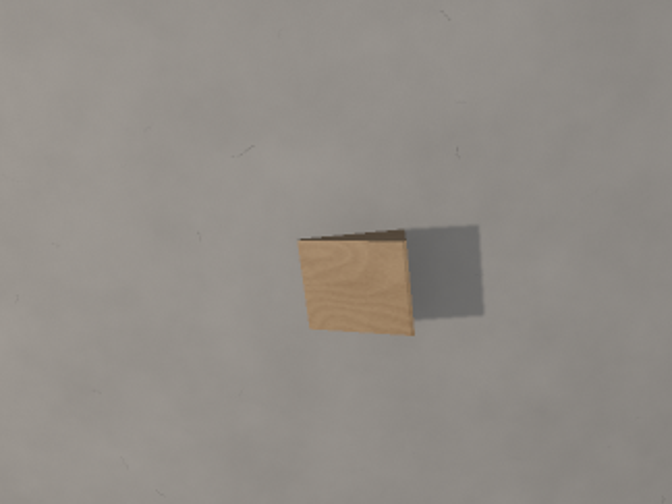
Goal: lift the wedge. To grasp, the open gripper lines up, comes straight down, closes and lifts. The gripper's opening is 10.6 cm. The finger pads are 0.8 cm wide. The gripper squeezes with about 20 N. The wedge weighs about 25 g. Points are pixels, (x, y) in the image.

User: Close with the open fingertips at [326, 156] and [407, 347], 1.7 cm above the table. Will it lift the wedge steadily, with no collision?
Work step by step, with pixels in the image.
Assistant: Way in: clear.
The fingers overlap it by 1.0 cm from their tips.
Width at the pads: 4.9 cm
Once gripped, the pads press on it about 10° from head-on.
Weight: about 25 g
Center of mass: [370, 282], 0.8 cm horizontally from the middle of where it's gripped
The pads can hold that.
Answer: Yes
